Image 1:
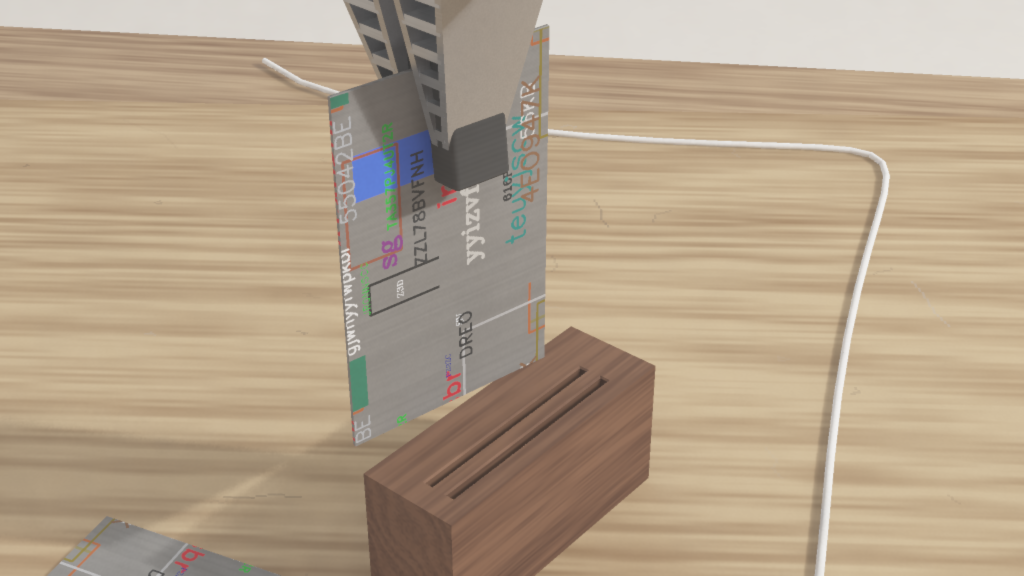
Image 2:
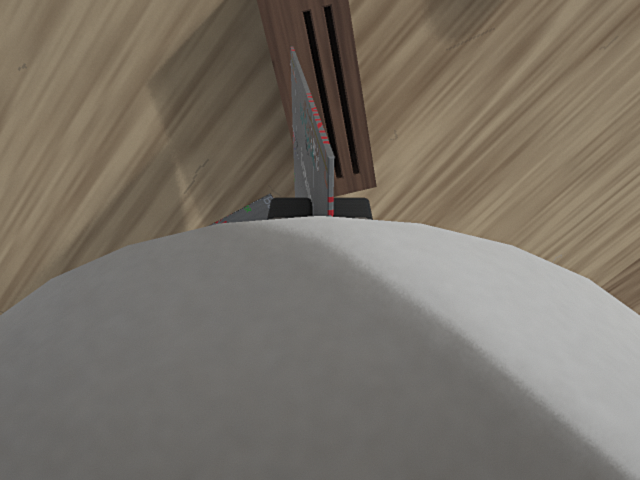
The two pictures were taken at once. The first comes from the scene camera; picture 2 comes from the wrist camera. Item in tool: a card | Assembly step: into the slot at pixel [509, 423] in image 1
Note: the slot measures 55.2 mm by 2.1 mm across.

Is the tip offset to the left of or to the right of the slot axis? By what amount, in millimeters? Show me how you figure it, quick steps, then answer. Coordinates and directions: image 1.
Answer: Tip at (452, 399), slot at (509, 423)
Gap along the axis ≈ 4.7 mm
Pushed straight in, it lands at (453, 415)
Its miss has a component of 56.7 px to the left
Scale that way ≈ 4.32 px/mm
Offset = 56.7 / 4.32 = 13.1 mm
Answer: 13.1 mm left

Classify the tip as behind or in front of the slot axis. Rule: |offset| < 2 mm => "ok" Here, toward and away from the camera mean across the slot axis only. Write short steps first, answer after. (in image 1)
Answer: Image 1: tip at (452, 399), slot at (509, 423)
Image 2: tip at (294, 134), slot at (324, 103)
Let g be the gap along the axis, d the offset away from image 1's camera, and s the offset to the right in image 1
s ≈ -13.1 mm
In image 1 it looks 5.5 mm out along the axis: 0.78 g + 0.62 d + 0.01 s = 5.5
In image 2 it looks 5.0 mm out along the axis: 0.3 g - 0.83 d - 0.48 s = 5.0
Solving: g = 4.6 mm, d = 3.2 mm
Answer: behind

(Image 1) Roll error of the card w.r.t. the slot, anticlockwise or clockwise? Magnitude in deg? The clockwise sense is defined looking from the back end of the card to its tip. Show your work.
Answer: Across its tip, its midline runs from (359, 443) to (538, 358)
Matched to the slot, that would run from (374, 454) to (523, 349)
So it's rolled about 12° clockwise
Answer: 12° clockwise
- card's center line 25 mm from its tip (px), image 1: (450, 310)
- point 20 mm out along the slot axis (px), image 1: (509, 353)
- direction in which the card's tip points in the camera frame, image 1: [0.00, 0.83, 0.56]
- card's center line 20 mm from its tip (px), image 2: (299, 158)
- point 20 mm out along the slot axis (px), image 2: (332, 122)
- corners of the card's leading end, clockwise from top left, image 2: (290, 51), (293, 51), (297, 204), (295, 204)
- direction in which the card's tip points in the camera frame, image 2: [-0.12, -0.53, 0.84]
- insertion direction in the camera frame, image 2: [-0.11, -0.53, 0.84]
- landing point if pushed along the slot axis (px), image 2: (293, 130)

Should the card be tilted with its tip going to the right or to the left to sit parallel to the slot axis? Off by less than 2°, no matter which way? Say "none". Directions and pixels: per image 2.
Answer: none
